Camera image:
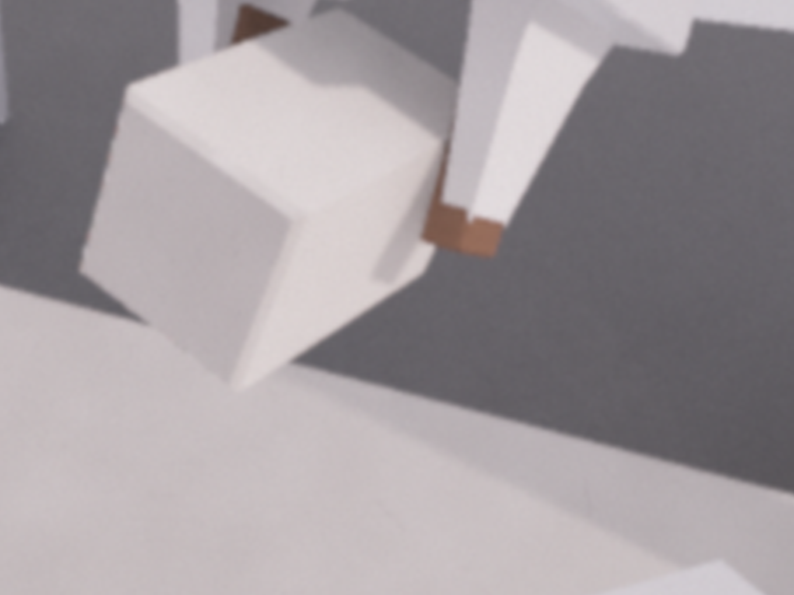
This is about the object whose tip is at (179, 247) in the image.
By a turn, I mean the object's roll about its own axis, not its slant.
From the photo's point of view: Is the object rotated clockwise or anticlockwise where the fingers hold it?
Clockwise
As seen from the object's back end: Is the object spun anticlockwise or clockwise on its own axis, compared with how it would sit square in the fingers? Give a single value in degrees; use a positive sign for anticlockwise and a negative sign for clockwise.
20
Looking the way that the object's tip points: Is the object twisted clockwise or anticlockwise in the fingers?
Anticlockwise
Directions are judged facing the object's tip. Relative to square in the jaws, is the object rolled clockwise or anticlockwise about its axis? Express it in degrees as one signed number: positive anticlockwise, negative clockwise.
-20
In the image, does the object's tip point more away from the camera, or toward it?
Toward
